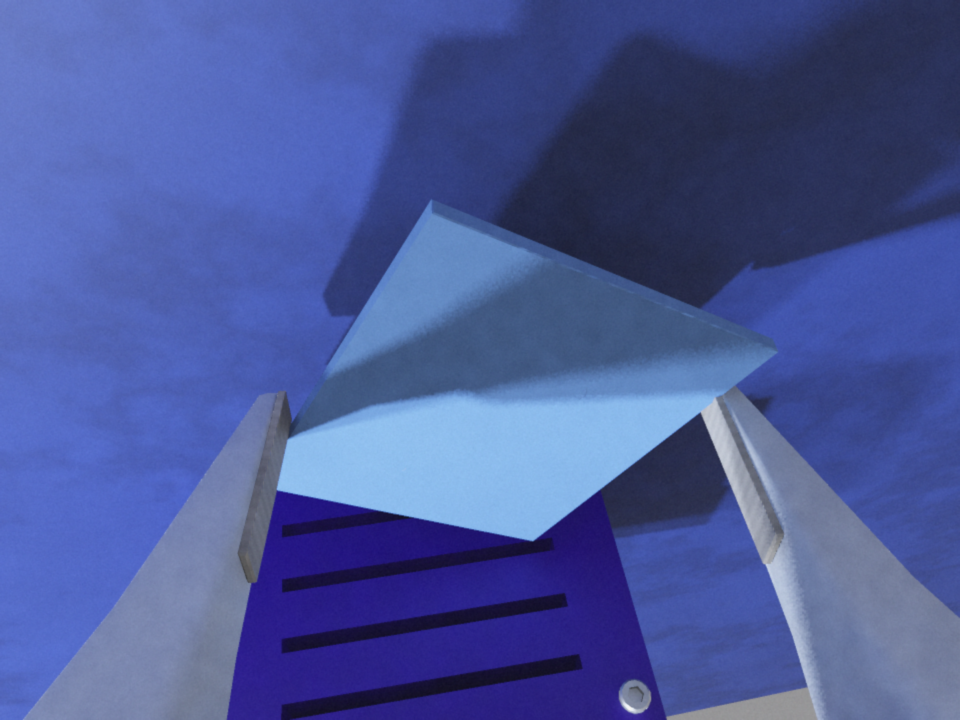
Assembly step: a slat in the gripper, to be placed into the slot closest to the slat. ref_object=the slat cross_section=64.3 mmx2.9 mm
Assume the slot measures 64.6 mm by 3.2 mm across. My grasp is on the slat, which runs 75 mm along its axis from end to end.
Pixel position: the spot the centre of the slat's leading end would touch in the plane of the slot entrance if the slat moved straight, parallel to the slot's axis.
(414, 550)
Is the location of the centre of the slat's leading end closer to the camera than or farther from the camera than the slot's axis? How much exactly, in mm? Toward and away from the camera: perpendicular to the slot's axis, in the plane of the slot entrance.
4 mm farther
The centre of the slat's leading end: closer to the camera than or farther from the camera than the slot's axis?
Farther
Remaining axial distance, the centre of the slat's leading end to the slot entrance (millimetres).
22 mm
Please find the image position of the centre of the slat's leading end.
(407, 510)
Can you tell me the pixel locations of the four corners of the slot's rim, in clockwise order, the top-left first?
(281, 579), (552, 537), (554, 550), (281, 592)
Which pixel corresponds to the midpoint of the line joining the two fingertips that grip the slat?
(498, 399)
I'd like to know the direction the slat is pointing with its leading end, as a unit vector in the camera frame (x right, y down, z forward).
[-0.50, 0.58, 0.65]
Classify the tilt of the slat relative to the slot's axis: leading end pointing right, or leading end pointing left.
Left
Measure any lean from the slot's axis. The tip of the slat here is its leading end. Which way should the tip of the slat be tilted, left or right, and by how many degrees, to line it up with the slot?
Right, 30 degrees
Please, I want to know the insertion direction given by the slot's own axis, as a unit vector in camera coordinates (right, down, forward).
[0.00, 0.60, 0.80]
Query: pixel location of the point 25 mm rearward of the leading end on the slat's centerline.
(463, 452)
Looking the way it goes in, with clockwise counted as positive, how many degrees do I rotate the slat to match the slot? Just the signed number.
-6
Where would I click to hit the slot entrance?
(420, 564)
